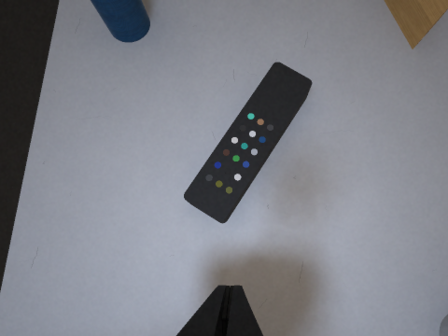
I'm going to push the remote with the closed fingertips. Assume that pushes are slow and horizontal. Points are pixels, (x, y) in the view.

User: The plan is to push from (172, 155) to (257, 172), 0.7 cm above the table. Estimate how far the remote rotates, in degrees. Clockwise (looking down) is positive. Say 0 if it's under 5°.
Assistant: -38
